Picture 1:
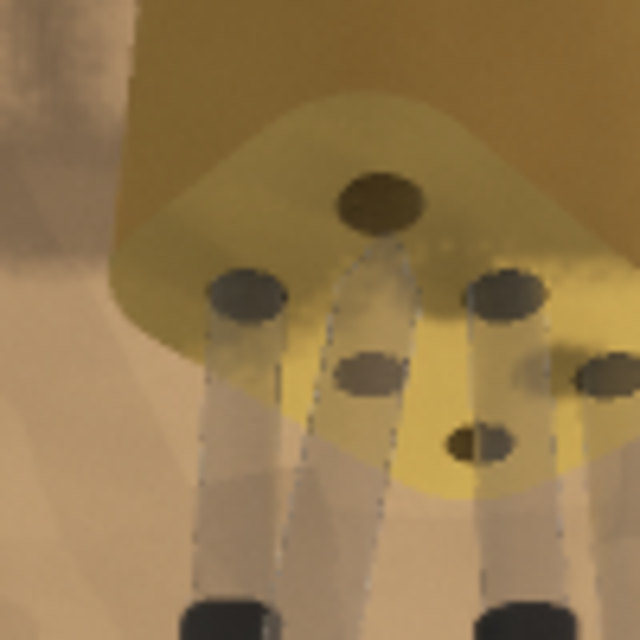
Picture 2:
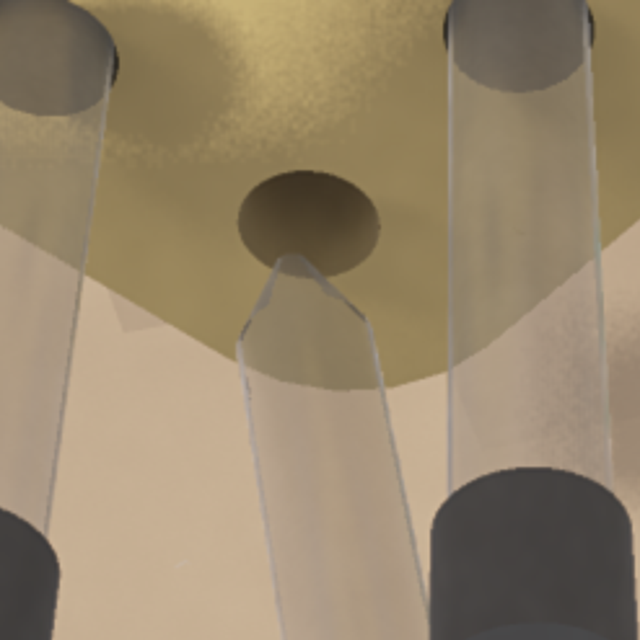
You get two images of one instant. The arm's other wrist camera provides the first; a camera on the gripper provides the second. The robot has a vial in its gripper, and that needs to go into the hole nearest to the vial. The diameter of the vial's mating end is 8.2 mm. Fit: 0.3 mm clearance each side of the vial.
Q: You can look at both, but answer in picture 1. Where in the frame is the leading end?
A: [389, 239]
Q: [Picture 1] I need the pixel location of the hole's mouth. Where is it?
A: [380, 205]
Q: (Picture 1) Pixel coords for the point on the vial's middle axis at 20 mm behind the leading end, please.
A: [357, 402]
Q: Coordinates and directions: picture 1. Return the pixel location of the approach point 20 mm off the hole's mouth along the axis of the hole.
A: [382, 364]
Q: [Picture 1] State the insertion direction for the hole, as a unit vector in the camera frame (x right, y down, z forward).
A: [0.03, -0.87, 0.49]
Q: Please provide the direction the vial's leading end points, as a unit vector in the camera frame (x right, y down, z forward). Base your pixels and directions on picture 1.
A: [0.19, -0.86, 0.46]
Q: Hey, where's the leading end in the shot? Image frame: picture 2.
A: [291, 266]
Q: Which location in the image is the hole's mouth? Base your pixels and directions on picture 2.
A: [309, 225]
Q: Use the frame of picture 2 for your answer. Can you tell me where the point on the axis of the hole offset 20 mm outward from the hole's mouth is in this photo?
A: [296, 454]
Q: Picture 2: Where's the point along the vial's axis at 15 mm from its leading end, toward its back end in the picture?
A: [321, 434]
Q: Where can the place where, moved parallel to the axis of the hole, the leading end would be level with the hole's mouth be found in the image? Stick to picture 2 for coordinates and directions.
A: [294, 222]
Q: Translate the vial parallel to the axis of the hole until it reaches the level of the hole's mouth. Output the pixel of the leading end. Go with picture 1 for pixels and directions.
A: [389, 207]
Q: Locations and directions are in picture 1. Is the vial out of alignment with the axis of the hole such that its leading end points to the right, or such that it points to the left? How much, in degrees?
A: right, 9°
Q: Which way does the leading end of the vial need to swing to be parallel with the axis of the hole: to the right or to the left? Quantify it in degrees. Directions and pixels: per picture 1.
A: left, 9°
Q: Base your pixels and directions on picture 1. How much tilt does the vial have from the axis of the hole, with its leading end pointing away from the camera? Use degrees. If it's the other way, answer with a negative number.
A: 0
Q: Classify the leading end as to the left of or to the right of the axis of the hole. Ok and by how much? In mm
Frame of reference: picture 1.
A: right, 0.9 mm
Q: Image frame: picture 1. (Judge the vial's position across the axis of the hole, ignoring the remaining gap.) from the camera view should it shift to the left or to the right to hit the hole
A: to the left
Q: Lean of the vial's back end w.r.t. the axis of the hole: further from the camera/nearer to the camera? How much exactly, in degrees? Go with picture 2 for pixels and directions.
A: nearer, 2°
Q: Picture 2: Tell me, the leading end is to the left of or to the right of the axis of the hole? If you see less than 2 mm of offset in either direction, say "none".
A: none
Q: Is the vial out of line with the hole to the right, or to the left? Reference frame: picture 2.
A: left
